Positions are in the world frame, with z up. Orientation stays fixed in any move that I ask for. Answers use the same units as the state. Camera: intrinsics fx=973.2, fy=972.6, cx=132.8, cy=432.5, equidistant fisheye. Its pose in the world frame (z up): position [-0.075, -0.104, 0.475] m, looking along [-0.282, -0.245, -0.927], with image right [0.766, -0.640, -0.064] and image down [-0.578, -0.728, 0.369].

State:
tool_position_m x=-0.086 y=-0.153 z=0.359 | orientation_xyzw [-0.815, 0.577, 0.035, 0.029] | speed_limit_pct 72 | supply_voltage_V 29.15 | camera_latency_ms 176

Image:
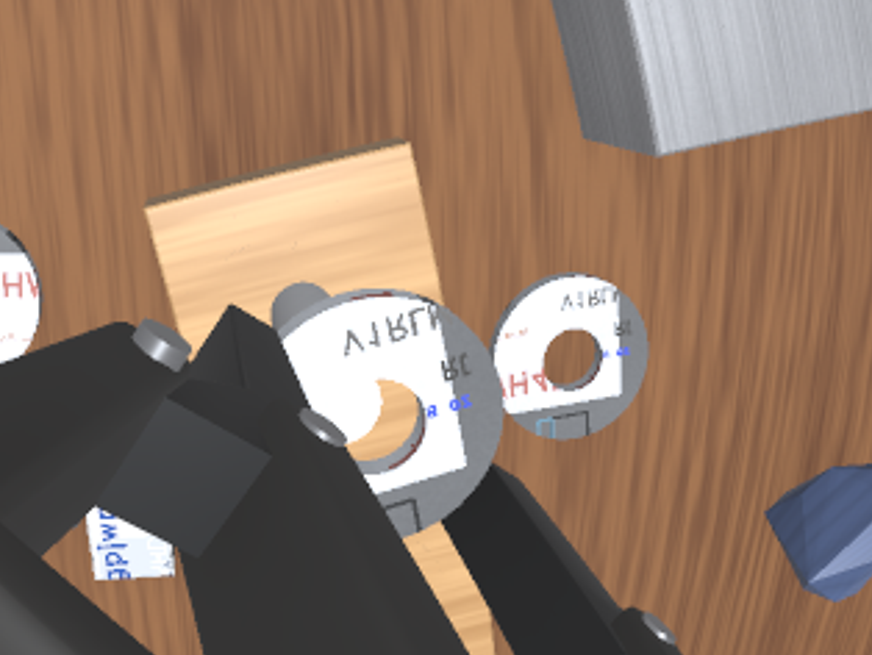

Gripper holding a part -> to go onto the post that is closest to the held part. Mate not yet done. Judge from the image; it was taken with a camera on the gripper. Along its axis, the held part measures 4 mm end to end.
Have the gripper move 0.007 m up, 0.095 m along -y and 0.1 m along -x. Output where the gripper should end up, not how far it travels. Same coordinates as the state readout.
x=-0.186 y=-0.248 z=0.366
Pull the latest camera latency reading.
176 ms
